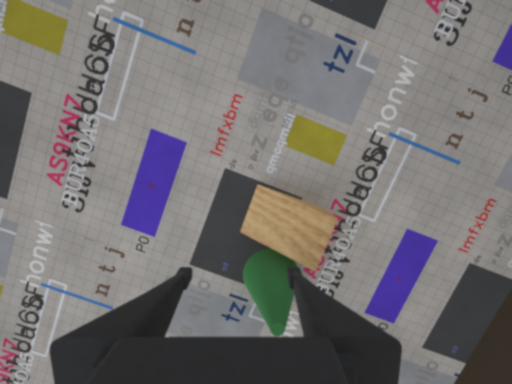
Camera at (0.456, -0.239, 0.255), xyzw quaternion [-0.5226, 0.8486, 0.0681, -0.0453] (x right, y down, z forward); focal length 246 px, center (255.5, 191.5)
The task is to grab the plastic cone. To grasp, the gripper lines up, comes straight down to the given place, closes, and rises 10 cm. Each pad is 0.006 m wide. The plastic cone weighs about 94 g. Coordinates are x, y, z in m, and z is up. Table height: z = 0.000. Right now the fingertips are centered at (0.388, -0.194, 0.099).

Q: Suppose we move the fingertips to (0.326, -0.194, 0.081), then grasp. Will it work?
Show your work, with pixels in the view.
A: Open fingertips: (238, 327) and (319, 326)
Their height above the table: 0.081 m
Way in: clear.
The fingers overlap it by 0.004 m from their tips.
Width at the pads: 0.012 m
Once gripped, the pads press on it about 15° from head-on.
Weight: about 94 g
Center of mass: (272, 287), 0.001 m horizontally from the middle of where it's gripped
The pads can hold that.
Answer: Yes

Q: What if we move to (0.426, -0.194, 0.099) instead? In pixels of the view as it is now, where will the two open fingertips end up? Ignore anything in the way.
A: (164, 225) and (262, 225)

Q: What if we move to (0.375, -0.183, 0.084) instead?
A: (194, 283) and (279, 283)

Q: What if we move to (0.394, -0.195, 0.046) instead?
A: (206, 237) and (278, 237)
